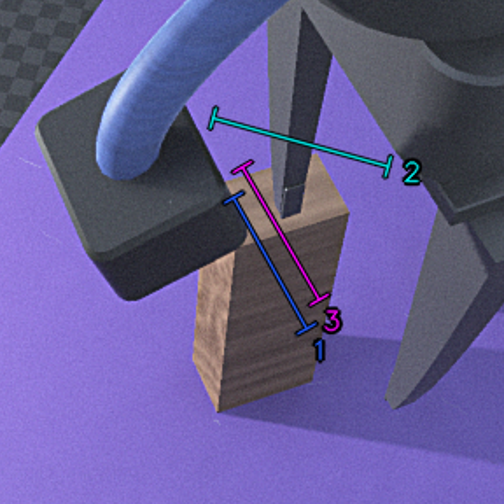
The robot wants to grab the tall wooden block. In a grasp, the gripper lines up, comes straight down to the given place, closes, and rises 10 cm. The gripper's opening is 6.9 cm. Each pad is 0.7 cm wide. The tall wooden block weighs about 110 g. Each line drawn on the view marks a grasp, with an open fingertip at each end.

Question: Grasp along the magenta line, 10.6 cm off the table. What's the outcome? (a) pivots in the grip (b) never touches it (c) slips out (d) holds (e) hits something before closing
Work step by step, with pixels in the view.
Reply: Open fingertips: (242, 167) and (319, 299)
Way in: clear.
The fingers overlap it by 2.3 cm from their tips.
Width at the pads: 2.9 cm
Once gripped, the pads press on it head-on.
Weight: about 110 g
Center of mass: (263, 293), 0.4 cm horizontally from the middle of where it's gripped
The pads can hold that.
Answer: d
